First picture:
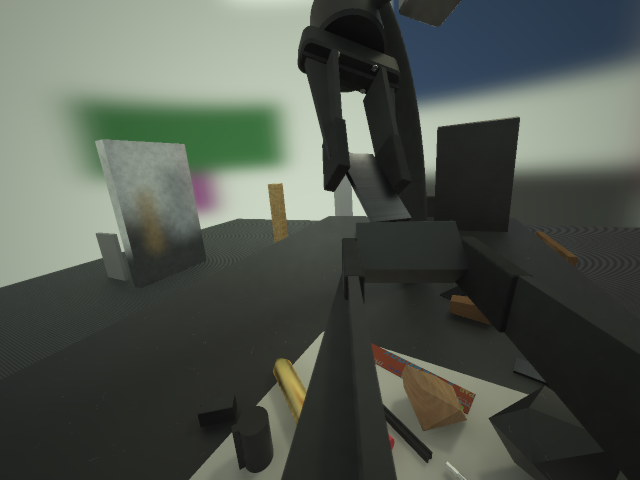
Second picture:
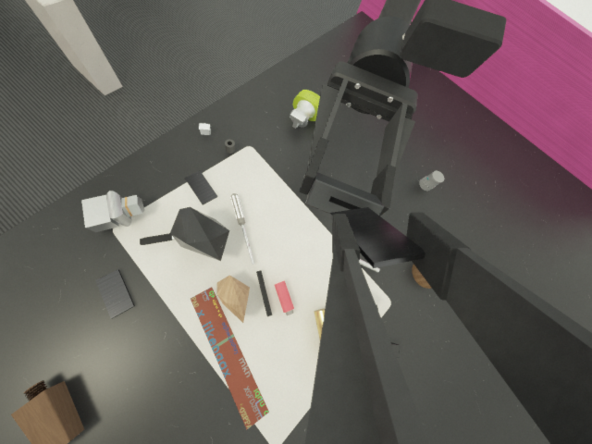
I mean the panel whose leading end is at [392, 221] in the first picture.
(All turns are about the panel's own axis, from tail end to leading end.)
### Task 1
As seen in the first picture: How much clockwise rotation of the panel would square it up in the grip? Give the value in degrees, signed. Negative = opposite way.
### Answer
1
